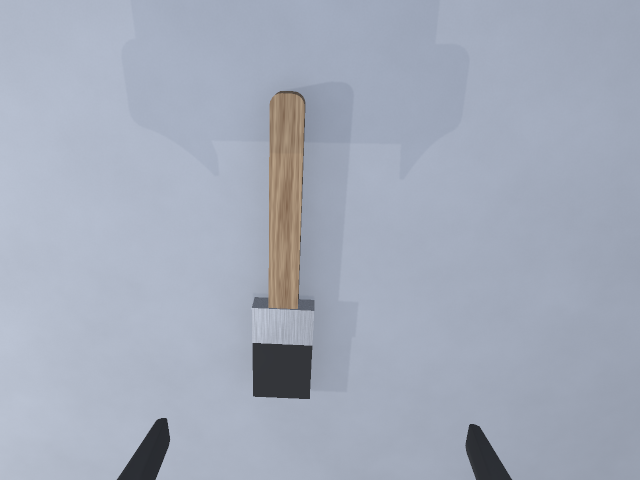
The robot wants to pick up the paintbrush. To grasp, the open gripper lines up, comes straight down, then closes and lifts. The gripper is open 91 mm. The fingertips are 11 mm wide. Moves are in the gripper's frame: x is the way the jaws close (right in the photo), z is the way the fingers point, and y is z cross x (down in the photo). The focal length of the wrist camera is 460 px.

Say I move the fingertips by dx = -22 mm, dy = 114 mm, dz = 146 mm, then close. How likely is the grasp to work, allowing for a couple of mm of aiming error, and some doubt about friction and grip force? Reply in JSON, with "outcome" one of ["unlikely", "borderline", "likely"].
{"outcome": "likely"}

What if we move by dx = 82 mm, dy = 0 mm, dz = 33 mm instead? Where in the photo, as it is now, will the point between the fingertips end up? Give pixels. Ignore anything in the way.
(539, 366)

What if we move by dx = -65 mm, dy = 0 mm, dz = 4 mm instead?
(111, 418)
